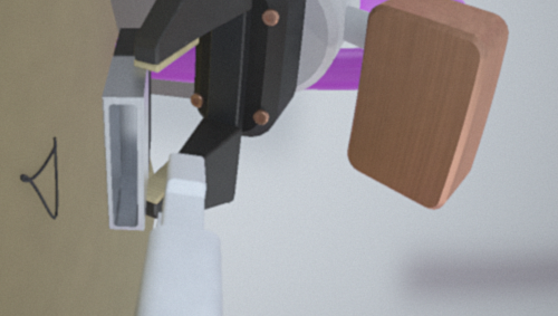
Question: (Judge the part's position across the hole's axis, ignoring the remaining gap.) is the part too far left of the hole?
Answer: no

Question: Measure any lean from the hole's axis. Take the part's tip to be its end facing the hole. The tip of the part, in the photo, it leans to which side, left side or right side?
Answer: right

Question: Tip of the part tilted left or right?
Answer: Right

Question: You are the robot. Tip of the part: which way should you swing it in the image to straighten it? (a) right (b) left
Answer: b

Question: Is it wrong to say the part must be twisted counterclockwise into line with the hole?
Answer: No

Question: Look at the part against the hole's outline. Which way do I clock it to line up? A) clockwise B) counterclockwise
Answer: B

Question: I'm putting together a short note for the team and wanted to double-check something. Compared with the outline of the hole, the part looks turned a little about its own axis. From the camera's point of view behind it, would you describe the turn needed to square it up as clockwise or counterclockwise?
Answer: Counterclockwise

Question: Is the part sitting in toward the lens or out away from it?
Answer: in

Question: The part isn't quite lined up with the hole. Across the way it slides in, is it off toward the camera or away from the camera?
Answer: toward

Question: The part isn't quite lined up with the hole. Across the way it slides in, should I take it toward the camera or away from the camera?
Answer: away

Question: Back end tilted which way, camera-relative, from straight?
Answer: Toward the camera.
